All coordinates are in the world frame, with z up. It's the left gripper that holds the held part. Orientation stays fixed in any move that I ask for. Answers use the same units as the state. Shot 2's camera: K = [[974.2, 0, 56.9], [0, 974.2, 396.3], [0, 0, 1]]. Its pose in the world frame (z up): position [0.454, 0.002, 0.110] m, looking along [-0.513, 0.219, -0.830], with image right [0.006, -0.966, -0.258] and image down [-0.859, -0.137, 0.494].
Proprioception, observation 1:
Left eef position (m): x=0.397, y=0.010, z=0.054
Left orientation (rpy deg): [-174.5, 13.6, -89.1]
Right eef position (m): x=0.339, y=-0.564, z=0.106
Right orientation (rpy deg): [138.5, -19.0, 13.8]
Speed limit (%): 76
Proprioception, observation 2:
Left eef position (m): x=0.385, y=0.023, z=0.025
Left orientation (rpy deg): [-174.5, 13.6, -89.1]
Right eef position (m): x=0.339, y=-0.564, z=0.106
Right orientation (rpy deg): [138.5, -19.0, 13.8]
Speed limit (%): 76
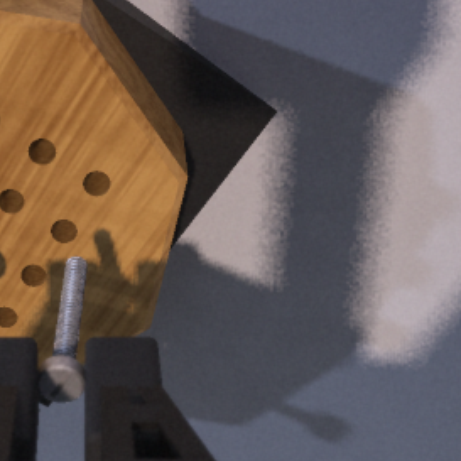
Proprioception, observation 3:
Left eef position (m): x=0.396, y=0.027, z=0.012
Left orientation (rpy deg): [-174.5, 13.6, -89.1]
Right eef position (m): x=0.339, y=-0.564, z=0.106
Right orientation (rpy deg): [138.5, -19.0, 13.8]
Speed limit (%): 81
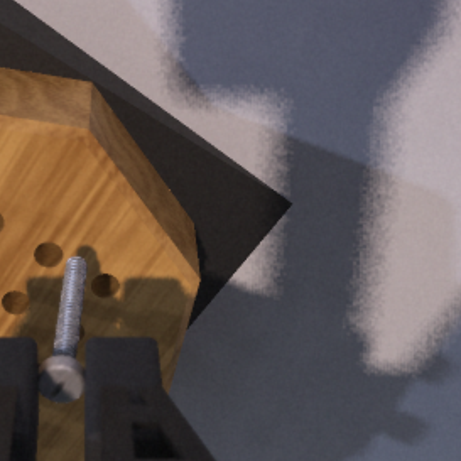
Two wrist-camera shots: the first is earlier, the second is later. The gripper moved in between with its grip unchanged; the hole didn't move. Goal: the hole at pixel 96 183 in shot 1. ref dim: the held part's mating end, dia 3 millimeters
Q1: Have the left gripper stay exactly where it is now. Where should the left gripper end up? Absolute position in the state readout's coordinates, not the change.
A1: x=0.396, y=0.027, z=0.012
